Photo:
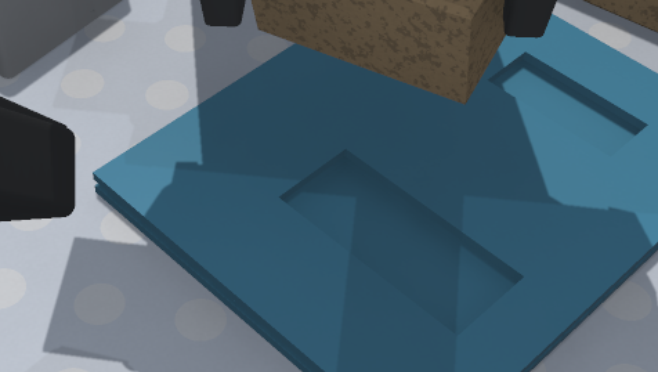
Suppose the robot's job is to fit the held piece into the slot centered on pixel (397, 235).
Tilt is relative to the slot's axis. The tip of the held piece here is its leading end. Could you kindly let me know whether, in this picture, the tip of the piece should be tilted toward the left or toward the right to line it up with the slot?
The tip should be tilted toward the left.

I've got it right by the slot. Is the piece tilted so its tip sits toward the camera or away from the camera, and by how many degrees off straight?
Tip away from the camera, 14°

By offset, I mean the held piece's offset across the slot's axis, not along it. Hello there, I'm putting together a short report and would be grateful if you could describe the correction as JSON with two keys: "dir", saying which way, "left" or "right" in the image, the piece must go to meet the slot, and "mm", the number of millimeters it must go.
{"dir": "right", "mm": 10.0}

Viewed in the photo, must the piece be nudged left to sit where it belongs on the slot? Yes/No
No

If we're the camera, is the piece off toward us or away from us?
away from us

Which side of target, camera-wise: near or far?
Far.

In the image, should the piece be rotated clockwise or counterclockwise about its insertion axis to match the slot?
clockwise
